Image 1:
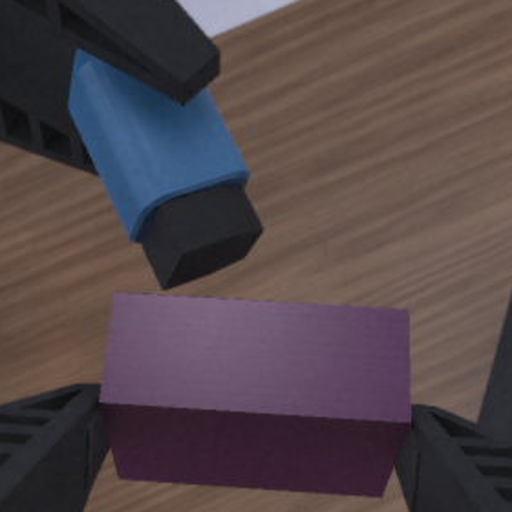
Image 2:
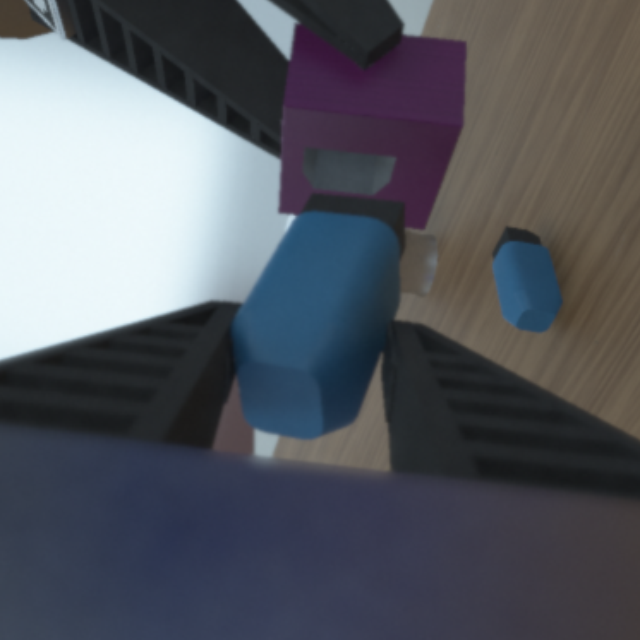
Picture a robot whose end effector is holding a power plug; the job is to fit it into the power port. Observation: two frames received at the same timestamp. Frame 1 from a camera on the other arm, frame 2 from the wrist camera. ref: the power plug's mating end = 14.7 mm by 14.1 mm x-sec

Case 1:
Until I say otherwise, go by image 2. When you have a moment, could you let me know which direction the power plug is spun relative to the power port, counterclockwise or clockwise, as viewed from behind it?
Counterclockwise

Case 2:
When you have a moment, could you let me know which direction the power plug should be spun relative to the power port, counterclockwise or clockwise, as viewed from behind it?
Clockwise

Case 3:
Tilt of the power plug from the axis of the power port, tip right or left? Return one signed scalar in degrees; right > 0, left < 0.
12.3

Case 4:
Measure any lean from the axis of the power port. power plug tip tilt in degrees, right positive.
12.3

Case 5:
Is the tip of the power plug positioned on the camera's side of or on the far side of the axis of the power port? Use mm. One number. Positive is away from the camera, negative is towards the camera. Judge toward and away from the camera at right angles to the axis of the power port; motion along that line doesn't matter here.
-7.0

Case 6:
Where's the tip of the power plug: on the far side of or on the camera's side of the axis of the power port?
camera's side

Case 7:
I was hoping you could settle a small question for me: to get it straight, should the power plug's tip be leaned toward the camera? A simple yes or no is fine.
Yes
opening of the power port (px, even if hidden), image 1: (257, 339)
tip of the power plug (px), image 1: (214, 259)
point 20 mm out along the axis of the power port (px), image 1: (264, 221)
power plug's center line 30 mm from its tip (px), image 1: (133, 93)
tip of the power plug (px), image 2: (360, 234)
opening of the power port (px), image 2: (346, 172)
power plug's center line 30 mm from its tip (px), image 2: (302, 355)
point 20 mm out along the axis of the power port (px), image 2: (335, 281)
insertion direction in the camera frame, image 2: [0.12, -0.89, 0.45]
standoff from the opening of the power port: 14.5 mm
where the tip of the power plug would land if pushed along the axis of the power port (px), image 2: (367, 154)
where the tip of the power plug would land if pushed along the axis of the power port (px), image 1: (207, 345)

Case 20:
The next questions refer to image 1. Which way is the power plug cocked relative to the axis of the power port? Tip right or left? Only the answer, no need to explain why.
right
